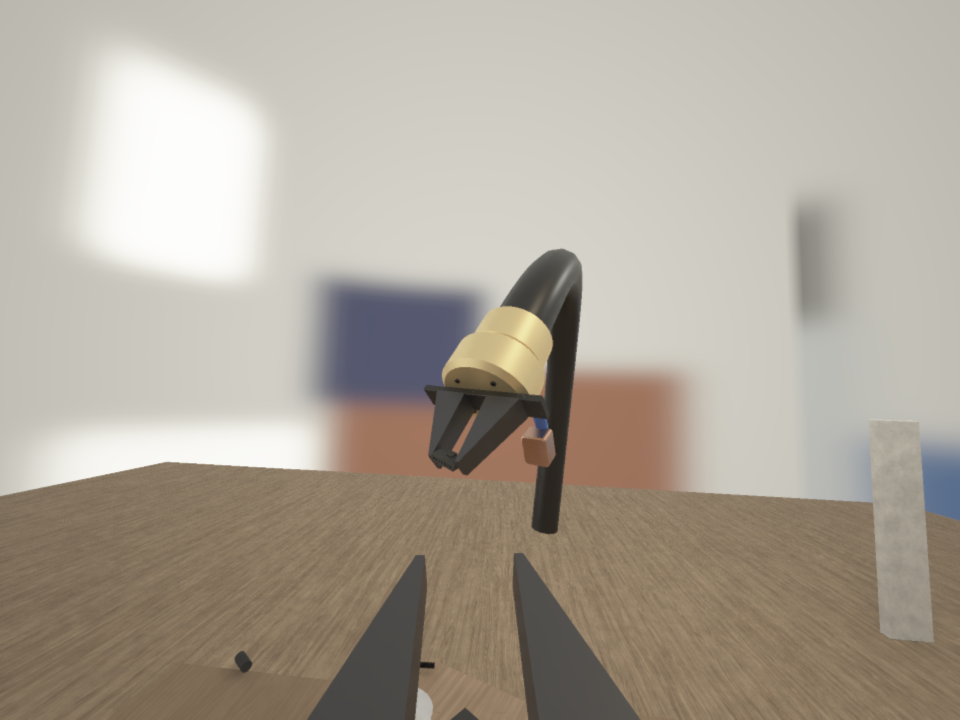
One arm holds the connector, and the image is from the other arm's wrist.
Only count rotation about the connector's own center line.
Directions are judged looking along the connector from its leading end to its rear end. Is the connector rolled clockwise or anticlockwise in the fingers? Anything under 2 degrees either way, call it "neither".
Clockwise

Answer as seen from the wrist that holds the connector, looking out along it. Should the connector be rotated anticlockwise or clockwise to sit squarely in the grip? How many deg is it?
Clockwise, 15.5 degrees

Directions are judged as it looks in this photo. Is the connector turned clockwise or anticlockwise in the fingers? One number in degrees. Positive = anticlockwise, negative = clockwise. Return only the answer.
-15.5

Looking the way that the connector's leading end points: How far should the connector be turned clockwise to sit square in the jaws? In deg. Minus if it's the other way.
15.5
